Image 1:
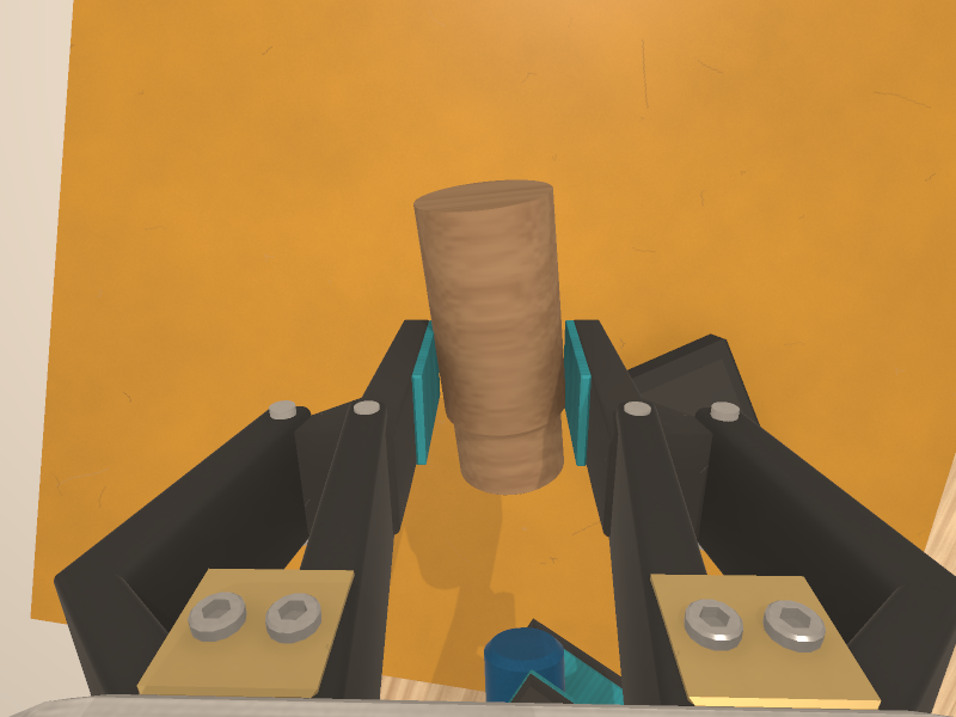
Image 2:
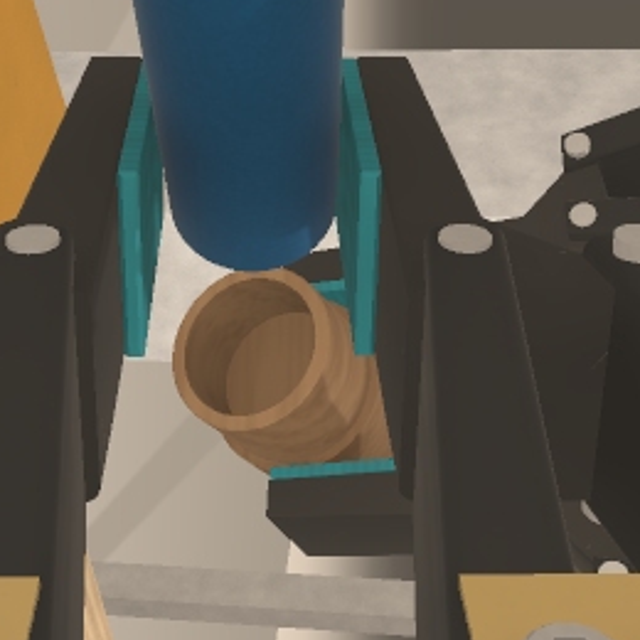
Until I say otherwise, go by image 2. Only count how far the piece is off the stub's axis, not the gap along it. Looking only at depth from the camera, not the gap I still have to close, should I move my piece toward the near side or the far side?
Toward the near side.
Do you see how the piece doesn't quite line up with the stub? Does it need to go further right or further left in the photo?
It needs to go further right.
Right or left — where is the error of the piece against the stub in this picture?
Left
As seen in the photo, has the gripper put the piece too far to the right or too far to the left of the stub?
It has put it too far to the left.
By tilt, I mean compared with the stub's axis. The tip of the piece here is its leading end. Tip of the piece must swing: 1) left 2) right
2
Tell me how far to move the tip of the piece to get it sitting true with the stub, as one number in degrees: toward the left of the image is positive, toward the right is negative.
-22°
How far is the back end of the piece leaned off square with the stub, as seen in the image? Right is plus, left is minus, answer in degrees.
22°
